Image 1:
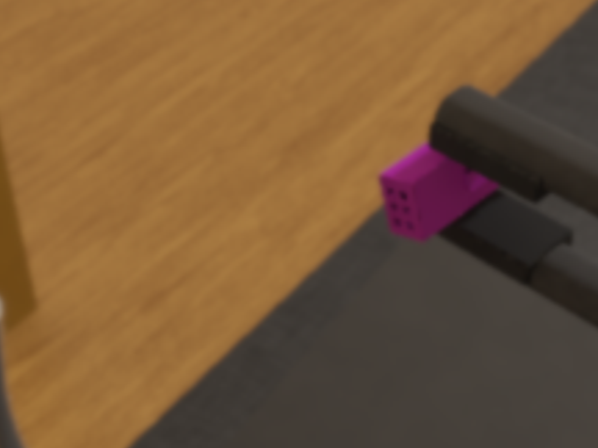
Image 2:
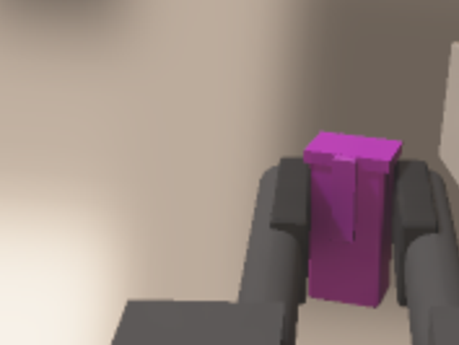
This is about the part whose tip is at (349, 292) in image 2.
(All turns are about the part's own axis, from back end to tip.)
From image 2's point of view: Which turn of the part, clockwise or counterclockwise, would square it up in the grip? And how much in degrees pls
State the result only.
16° counterclockwise

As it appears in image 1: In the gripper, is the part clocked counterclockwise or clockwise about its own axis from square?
Counterclockwise

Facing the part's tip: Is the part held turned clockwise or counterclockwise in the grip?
Counterclockwise

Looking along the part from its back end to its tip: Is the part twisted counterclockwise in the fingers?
No

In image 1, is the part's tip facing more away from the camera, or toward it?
Toward
